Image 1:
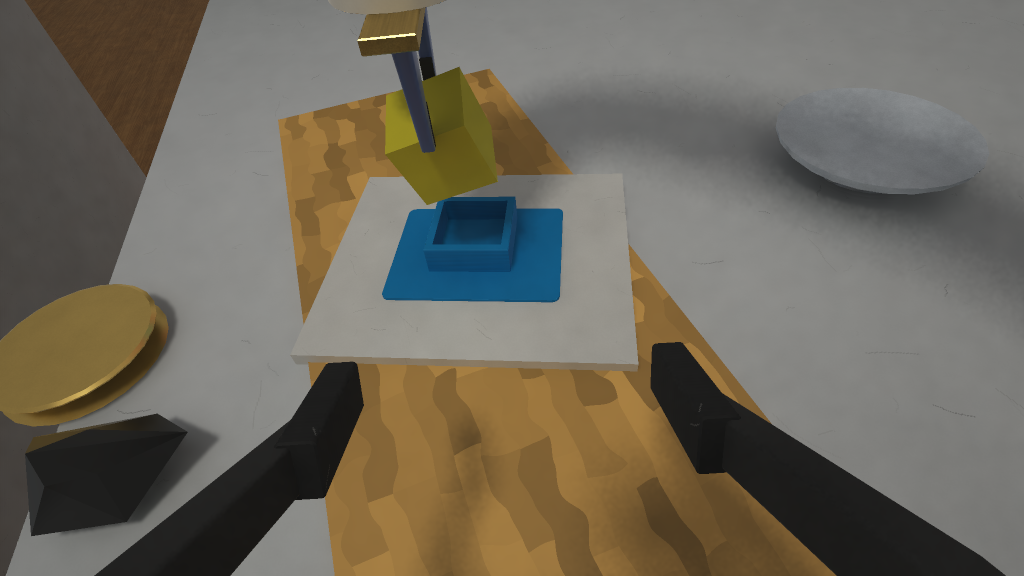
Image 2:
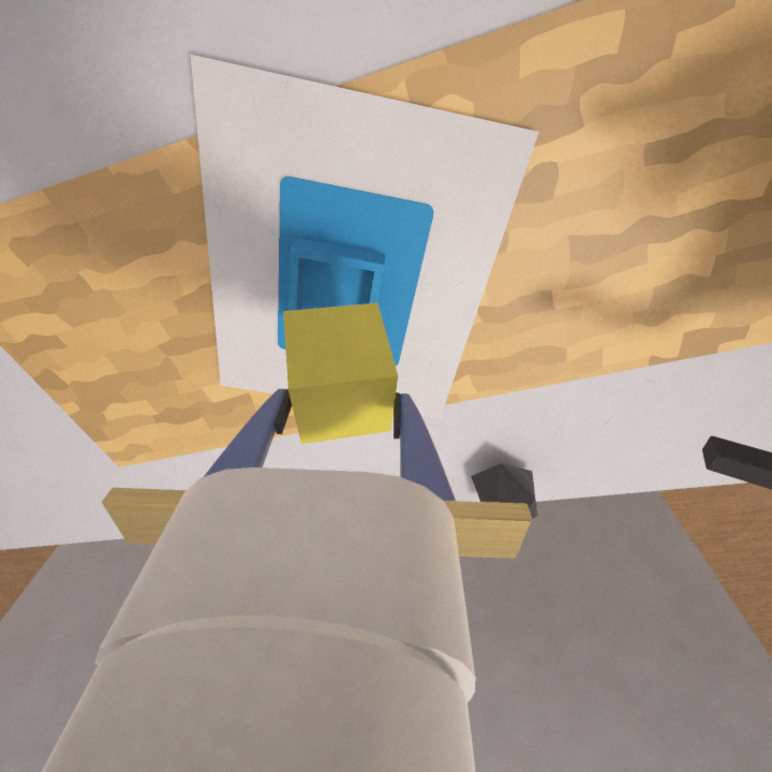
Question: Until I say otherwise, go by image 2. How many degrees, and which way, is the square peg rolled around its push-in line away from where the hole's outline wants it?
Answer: 8° counterclockwise.

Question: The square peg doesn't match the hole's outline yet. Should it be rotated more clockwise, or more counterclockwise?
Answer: It should be rotated more clockwise.

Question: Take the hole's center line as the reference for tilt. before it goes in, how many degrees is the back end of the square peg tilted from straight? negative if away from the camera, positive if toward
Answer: -12°

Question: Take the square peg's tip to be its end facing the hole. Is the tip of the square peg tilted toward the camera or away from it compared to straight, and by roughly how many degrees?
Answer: Toward the camera, 12°

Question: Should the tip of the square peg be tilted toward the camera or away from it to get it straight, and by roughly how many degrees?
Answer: Away from the camera, 12°

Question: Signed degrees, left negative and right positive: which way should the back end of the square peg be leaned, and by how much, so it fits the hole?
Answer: -18°

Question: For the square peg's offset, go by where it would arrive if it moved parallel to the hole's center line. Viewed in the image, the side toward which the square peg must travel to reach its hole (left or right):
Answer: Left

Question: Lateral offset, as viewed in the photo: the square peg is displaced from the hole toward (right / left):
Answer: Right
